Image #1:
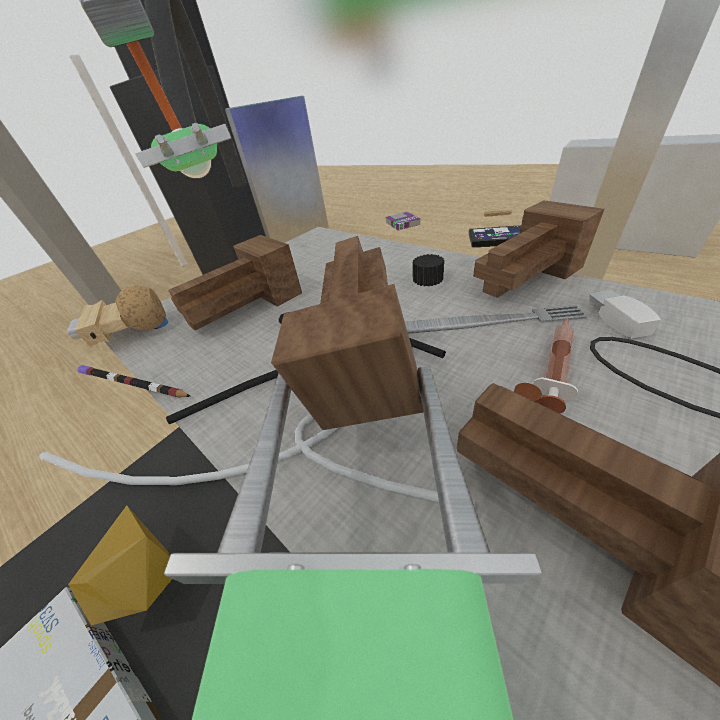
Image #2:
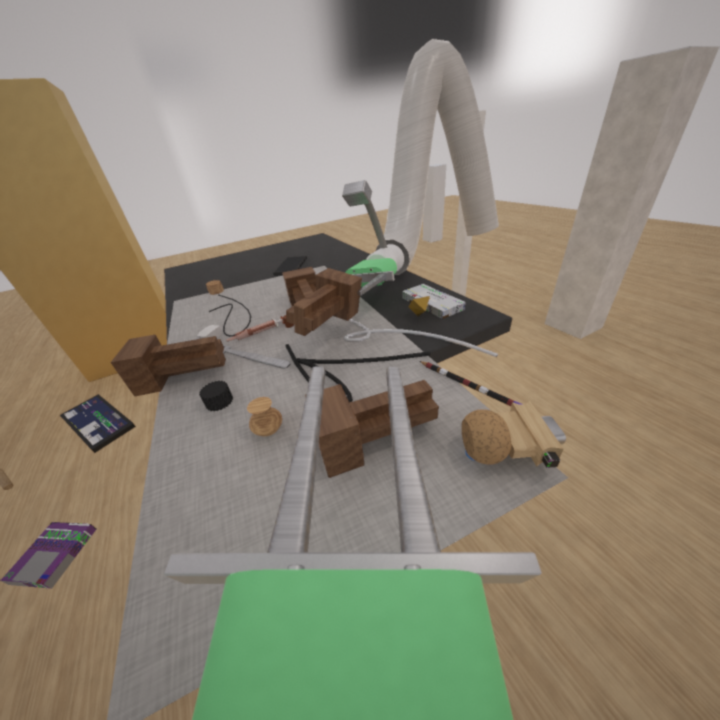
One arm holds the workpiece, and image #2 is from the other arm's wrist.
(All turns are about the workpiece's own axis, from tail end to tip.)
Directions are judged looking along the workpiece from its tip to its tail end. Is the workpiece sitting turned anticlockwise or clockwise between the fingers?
clockwise

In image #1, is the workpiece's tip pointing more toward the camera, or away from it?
away

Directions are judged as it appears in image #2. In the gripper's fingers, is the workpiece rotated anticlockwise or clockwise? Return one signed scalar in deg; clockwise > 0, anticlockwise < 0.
18
